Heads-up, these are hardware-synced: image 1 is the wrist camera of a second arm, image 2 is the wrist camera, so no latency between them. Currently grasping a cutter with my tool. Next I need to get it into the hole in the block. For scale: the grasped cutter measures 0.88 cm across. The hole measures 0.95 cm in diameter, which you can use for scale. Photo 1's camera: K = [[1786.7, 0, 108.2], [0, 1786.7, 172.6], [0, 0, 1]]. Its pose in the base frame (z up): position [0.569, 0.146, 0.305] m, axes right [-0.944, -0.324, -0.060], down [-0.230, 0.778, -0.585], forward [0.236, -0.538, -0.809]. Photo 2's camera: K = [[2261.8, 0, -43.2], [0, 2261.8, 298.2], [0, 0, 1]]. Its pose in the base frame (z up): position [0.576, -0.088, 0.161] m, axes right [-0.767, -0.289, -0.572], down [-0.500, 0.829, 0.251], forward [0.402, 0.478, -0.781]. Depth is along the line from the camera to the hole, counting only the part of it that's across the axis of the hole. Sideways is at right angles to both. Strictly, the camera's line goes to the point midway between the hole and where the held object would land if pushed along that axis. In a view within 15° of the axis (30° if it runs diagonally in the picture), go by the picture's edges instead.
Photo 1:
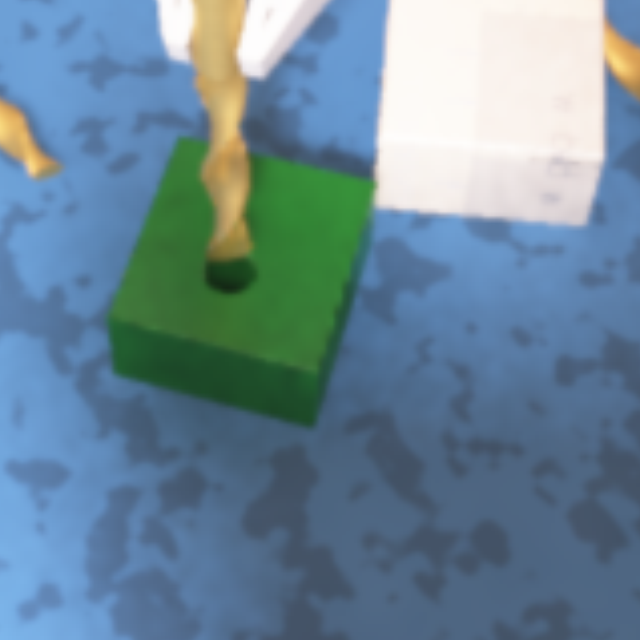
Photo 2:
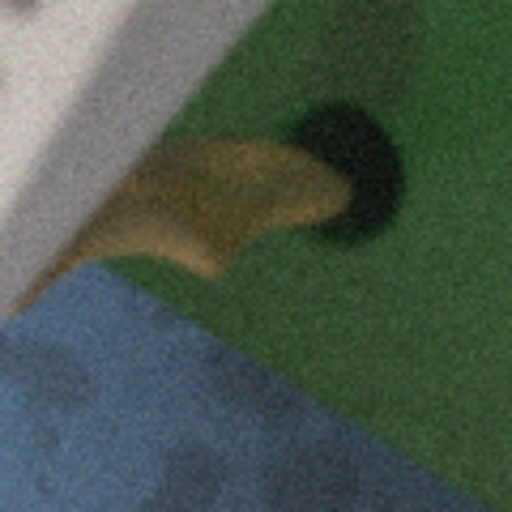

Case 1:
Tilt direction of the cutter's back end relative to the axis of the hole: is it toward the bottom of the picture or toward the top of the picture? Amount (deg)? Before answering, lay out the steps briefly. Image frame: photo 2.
Leading end at [291, 193]
20 mm back along its center line: [137, 216]
If it were straight, that would be at [138, 265]
The difference has a component of 43.9 px toward the top of the picture
At about 16.8 px/mm, that's 43.9 / 16.8 = 2.6 mm
Its back end leans asin(2.6 / 20) = 7° that way, so its leading end points toward the bottom of the picture
Answer: 7° up

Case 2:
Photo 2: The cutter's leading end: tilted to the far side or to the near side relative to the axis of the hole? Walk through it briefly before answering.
If it were straight, the cutter would be seen about 30° from end-on
It's seen about 27° from end-on
Its back end leans 30 - 27 = 3° to the near side, so its leading end points to the far side
Answer: far side
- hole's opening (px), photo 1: [229, 270]
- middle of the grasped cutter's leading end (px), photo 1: [228, 251]
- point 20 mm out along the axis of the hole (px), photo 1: [228, 209]
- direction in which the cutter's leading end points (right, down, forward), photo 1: [0.08, 0.69, 0.72]
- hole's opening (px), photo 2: [336, 174]
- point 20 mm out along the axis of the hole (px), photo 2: [194, 241]
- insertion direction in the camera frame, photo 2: [0.57, -0.25, 0.78]
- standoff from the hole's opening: 6.5 mm
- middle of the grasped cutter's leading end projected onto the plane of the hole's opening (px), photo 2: [334, 172]
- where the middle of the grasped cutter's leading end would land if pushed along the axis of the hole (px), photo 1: [228, 270]

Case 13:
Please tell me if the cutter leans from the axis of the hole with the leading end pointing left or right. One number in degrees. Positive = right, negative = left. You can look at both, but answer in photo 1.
1
